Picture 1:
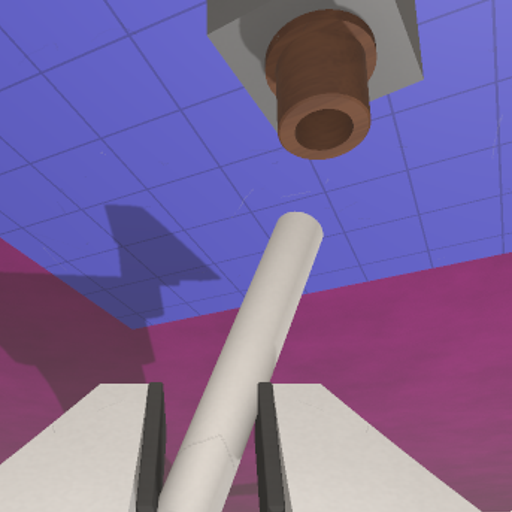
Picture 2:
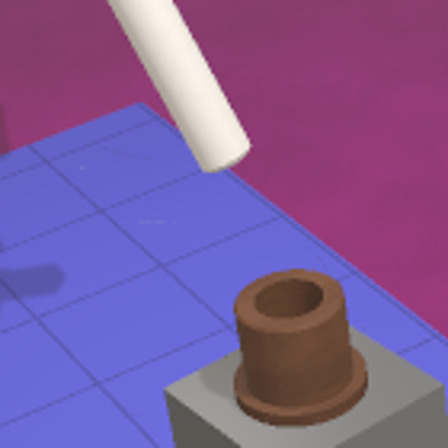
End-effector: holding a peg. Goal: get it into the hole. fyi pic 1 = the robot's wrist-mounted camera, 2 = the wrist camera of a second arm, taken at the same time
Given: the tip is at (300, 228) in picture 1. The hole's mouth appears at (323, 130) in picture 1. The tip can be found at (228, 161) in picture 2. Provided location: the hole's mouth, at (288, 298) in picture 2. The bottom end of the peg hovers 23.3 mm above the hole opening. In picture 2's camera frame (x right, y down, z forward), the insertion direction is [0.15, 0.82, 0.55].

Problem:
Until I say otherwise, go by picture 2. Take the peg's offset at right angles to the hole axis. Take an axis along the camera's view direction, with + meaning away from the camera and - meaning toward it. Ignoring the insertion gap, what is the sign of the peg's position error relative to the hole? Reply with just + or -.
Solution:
+
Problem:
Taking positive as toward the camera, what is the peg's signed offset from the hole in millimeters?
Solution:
-4 mm
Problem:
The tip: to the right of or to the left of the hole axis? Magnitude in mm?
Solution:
6 mm left
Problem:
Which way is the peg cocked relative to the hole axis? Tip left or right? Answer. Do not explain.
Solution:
right
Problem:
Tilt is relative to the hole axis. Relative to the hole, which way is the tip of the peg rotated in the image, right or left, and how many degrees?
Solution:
Right, 19 degrees
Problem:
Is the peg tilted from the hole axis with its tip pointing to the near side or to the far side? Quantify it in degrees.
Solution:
15° to the near side
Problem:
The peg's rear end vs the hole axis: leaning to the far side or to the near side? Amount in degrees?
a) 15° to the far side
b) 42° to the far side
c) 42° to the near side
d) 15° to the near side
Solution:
a
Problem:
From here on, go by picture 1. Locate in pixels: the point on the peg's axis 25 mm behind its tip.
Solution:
(256, 337)
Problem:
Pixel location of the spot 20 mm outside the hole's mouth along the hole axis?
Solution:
(329, 224)
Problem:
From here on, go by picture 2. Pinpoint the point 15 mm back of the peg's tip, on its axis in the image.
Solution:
(180, 74)
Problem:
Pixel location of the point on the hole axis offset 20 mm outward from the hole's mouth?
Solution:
(272, 186)
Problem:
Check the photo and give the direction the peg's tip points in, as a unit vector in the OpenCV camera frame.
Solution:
[0.48, 0.83, 0.29]
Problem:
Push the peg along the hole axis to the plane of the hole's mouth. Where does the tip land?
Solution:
(249, 291)
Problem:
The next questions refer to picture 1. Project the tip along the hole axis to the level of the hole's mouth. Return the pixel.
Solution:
(295, 115)
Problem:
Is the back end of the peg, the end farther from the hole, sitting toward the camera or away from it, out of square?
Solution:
Toward the camera
